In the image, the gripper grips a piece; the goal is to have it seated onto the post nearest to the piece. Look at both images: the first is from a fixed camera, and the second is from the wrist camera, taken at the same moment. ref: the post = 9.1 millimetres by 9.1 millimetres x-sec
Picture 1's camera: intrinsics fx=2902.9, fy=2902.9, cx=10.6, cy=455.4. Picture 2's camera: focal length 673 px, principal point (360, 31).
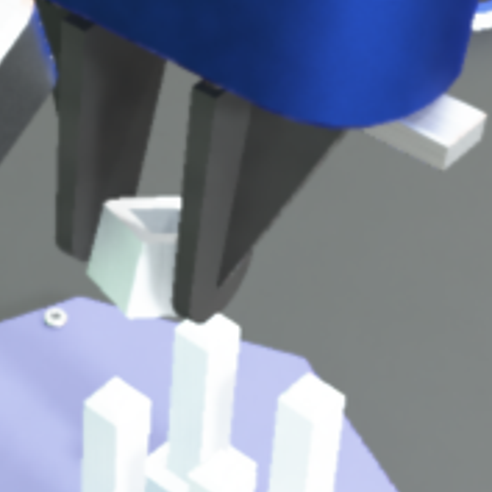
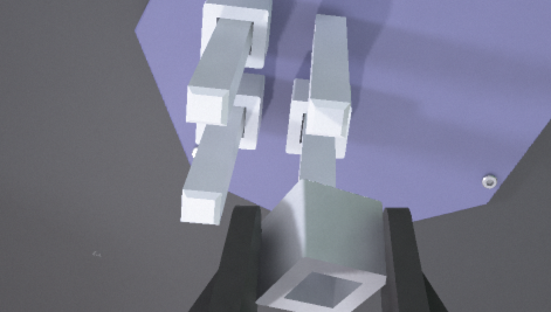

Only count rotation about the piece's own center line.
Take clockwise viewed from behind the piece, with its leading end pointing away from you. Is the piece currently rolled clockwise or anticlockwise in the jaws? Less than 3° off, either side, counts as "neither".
Clockwise
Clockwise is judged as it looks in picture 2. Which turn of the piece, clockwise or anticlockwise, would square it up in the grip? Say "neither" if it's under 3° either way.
Anticlockwise
